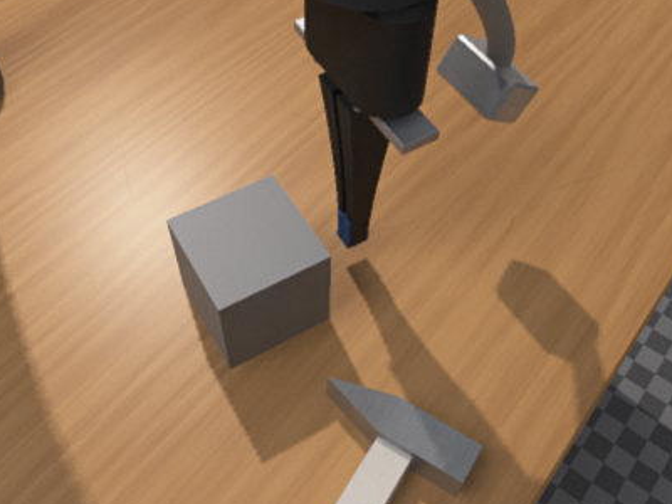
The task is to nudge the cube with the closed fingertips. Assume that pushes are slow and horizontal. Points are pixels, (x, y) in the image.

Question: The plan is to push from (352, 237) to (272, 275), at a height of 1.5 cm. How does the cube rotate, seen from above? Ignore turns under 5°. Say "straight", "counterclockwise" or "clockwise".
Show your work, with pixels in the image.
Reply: In the image, it goes mostly left.
The center of mass is at (251, 271). Projected to the push's height, it's at (253, 286).
The push's line passes through the center of mass.
Pushing left, through the center of mass, slides it with almost no turn.
Answer: straight
